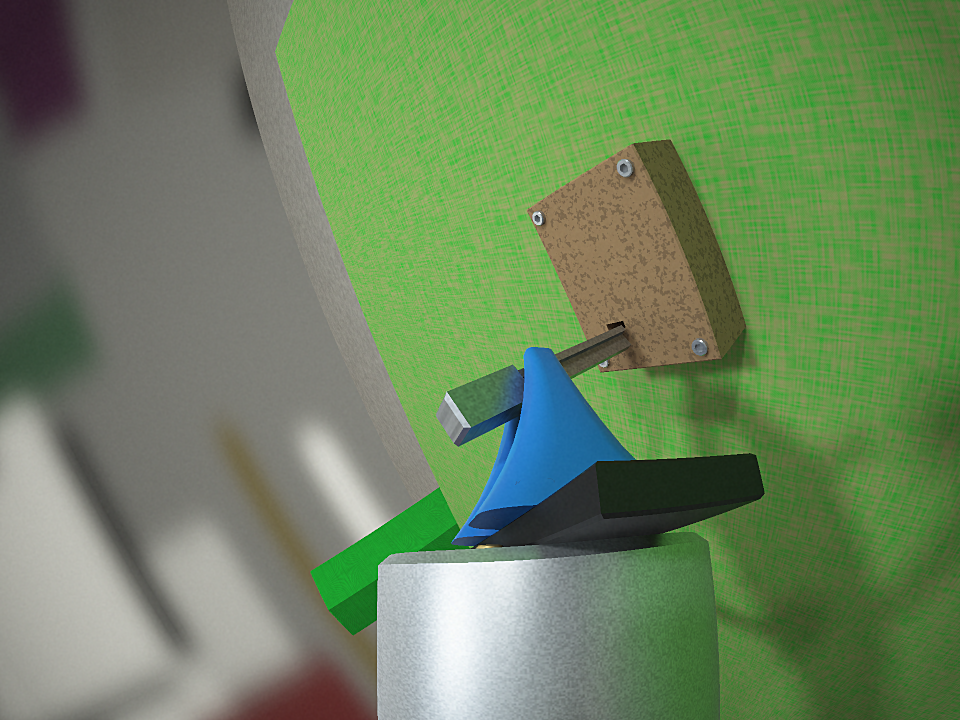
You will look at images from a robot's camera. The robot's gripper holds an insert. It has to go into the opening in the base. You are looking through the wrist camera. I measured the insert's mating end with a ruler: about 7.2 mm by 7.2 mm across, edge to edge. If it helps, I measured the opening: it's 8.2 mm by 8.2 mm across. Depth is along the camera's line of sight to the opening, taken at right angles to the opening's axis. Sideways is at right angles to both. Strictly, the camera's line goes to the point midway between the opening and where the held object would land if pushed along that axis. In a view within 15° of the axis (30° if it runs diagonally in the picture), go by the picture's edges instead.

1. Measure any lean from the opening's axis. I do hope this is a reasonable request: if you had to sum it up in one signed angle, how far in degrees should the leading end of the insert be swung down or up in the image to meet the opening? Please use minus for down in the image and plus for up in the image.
+7°

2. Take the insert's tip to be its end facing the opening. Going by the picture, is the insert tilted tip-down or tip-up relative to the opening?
tip-down

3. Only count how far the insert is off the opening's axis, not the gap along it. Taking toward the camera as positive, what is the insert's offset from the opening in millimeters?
2.3 mm

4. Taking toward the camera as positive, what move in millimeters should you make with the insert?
-2.3 mm

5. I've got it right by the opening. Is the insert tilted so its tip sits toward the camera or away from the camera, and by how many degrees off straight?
Tip away from the camera, 8°

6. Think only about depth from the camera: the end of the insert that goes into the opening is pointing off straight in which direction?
Away from the camera

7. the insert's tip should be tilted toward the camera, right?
yes

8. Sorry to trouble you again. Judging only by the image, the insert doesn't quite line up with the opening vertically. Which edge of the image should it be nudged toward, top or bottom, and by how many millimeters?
Top, 2.6 mm

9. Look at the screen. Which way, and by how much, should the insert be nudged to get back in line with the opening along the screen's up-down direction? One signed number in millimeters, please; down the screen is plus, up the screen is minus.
-2.6 mm

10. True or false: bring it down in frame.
False

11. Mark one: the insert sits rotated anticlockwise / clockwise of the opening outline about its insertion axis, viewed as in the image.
anticlockwise

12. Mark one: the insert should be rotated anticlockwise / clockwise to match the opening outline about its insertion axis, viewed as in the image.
clockwise

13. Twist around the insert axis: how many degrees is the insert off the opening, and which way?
31°, counterclockwise
